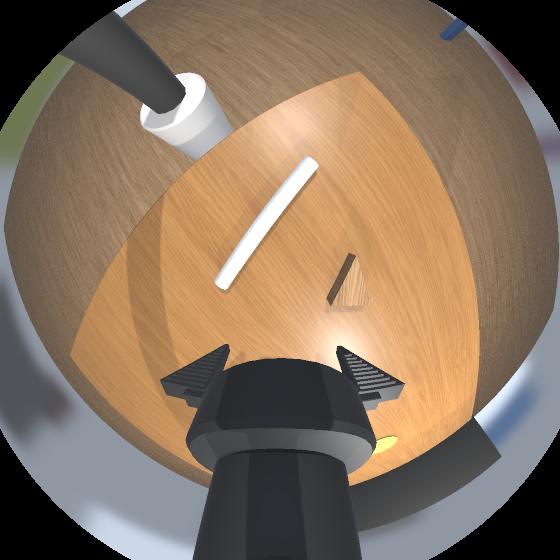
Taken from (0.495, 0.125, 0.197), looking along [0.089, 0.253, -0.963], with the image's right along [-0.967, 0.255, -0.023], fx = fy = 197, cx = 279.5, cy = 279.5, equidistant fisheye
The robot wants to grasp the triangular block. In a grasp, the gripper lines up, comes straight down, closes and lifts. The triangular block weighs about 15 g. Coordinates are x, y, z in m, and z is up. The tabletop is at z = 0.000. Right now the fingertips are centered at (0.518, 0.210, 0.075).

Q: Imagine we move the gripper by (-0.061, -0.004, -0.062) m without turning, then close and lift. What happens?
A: It's held firmly, and lifts cleanly.
